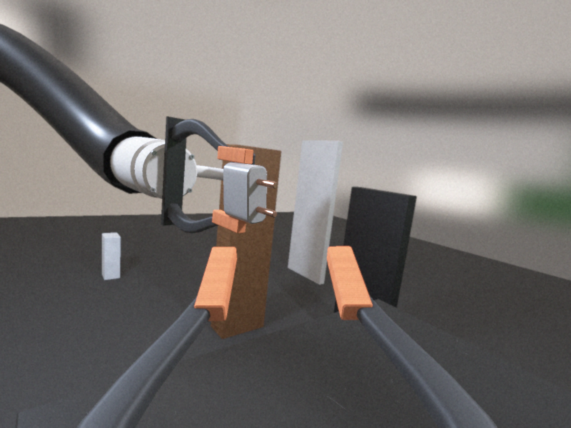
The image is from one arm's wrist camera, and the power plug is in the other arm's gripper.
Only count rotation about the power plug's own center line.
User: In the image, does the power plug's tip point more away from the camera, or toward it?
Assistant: toward

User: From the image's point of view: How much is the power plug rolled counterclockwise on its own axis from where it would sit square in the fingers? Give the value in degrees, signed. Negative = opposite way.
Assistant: 7
